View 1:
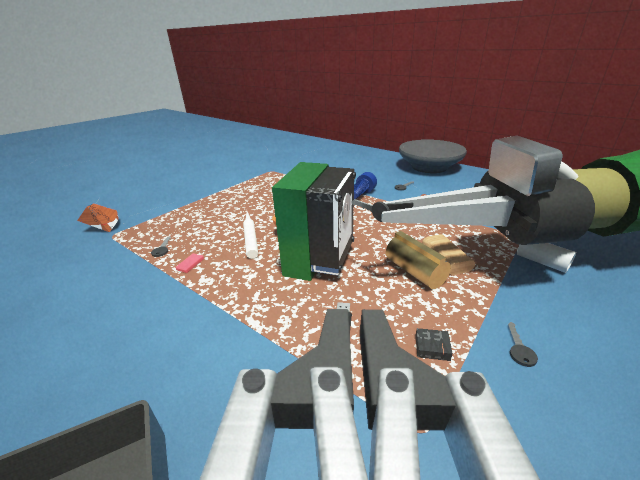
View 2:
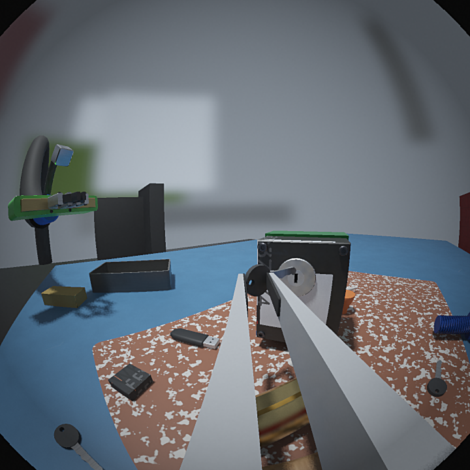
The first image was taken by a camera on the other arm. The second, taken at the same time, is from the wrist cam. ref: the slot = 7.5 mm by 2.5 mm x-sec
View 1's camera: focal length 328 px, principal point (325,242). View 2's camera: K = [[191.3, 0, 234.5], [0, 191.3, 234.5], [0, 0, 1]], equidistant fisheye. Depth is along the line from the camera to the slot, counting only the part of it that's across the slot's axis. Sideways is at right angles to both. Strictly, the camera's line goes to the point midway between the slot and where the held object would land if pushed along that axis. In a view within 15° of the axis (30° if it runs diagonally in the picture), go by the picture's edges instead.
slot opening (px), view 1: (347,208)
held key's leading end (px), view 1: (352,201)
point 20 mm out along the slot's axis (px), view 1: (366,210)
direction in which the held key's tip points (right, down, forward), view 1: [-0.69, -0.33, 0.64]
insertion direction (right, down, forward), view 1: [-0.96, -0.13, 0.26]
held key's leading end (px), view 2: (295,270)
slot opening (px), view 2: (295,278)
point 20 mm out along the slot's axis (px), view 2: (291,287)
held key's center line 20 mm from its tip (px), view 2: (275,276)
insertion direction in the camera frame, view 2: [0.44, -0.10, 0.89]
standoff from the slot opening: 5.0 mm
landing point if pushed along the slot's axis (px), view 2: (296,268)
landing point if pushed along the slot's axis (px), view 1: (347,201)
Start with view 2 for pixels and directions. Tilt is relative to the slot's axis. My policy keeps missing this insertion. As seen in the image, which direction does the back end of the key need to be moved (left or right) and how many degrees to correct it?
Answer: Right, 28 degrees
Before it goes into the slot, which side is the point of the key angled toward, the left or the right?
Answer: It's angled toward the right.
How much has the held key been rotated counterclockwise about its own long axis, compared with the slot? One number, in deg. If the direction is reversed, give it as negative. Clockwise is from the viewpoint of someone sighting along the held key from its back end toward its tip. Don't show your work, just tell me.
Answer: 0
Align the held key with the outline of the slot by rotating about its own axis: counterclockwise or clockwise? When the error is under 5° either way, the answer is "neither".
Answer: neither
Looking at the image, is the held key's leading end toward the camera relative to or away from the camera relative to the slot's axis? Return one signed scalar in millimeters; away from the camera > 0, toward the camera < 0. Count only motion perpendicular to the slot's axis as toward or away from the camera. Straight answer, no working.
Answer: -6.7
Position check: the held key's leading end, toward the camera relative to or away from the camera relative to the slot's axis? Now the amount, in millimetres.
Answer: 6.7 mm toward
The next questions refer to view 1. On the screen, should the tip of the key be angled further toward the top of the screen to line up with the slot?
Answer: No
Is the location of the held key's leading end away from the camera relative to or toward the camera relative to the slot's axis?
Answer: toward
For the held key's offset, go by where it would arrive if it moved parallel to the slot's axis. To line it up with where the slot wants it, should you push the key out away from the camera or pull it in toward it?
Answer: Push out
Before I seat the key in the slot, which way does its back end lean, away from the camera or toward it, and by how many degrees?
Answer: Toward the camera, by 28 degrees.
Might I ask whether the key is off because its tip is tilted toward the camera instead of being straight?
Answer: No
